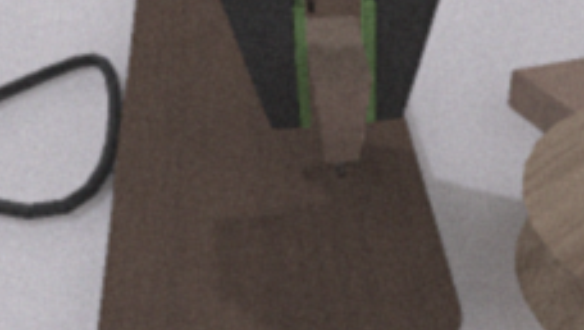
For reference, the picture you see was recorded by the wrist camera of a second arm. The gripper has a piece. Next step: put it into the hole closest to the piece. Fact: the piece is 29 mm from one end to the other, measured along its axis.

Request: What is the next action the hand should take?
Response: It's lined up and straight, so push it straight in.
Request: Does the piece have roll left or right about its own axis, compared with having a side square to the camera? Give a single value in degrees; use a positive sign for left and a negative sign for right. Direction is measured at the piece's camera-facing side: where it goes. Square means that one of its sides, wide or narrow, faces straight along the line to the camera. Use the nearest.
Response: -5.5
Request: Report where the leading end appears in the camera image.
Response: [339, 160]
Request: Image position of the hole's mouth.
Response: [339, 160]
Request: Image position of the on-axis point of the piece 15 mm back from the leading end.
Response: [337, 105]
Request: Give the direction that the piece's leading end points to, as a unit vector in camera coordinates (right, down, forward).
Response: [-0.01, 0.74, 0.67]
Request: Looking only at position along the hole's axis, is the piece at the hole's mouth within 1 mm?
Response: Yes
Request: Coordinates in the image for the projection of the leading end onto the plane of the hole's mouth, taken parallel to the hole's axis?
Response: [339, 160]
